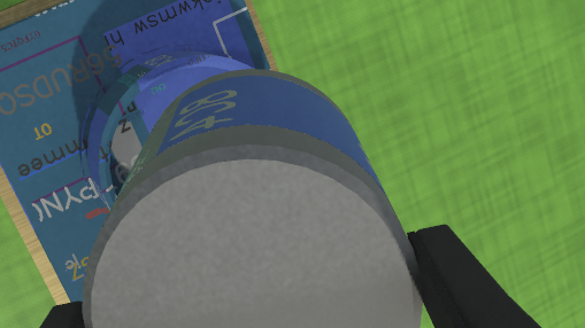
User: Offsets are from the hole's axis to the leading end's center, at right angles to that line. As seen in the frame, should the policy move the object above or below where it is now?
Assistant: Below
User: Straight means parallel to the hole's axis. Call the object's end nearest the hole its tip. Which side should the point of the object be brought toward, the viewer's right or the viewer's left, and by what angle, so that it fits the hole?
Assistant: The viewer's left, 21°
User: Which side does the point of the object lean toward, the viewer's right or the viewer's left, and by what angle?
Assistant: The viewer's right, 21°
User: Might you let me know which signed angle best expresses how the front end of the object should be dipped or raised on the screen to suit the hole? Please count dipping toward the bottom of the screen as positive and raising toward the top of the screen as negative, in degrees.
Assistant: +4°
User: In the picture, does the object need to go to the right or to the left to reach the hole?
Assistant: It needs to go to the right.
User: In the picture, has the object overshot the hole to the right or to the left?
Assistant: It has overshot to the left.
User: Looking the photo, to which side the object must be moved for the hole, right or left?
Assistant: Right
